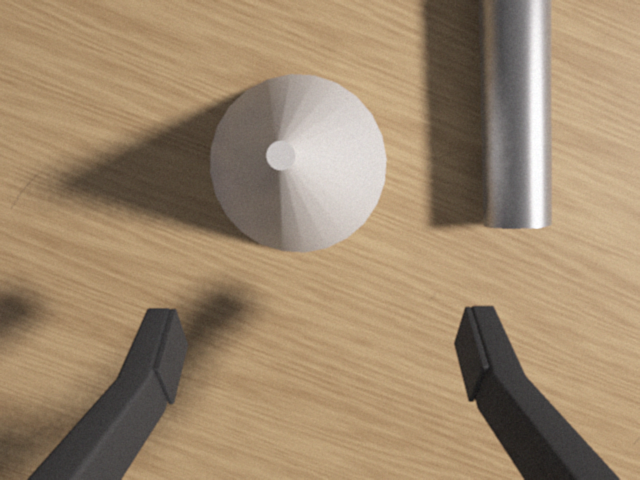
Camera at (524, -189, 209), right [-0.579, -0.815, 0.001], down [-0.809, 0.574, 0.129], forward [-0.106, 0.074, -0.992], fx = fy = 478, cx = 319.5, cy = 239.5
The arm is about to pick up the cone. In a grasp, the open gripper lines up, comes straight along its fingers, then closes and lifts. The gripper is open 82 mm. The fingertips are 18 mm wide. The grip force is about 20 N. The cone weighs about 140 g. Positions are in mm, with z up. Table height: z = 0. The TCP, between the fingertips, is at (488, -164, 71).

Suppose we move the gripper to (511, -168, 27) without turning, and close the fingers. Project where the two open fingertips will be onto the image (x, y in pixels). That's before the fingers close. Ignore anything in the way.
(188, 236) and (402, 234)

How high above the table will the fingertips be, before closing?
27 mm

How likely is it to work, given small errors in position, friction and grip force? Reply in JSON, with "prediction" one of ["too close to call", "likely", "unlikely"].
{"prediction": "unlikely"}
